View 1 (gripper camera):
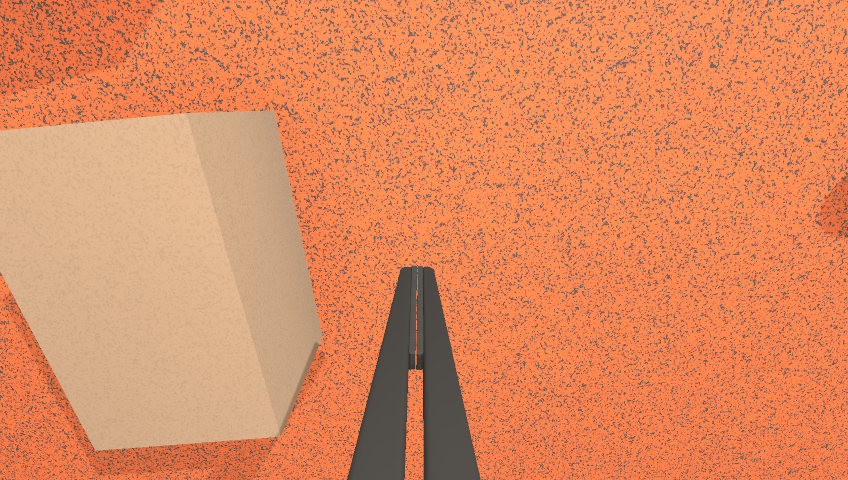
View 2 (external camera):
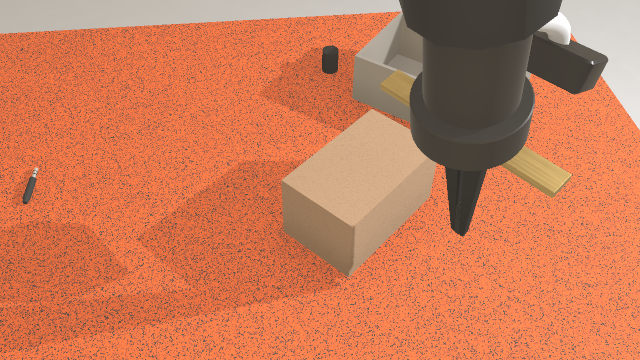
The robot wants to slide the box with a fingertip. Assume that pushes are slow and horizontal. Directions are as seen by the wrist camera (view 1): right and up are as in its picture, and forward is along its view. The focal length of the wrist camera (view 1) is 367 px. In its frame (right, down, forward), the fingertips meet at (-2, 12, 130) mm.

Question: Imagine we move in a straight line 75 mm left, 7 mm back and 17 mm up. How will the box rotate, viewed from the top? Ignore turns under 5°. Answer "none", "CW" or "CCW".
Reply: CCW

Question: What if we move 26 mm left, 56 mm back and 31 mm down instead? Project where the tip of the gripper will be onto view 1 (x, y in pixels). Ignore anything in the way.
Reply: (285, 449)

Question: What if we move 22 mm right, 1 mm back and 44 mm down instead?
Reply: (479, 397)
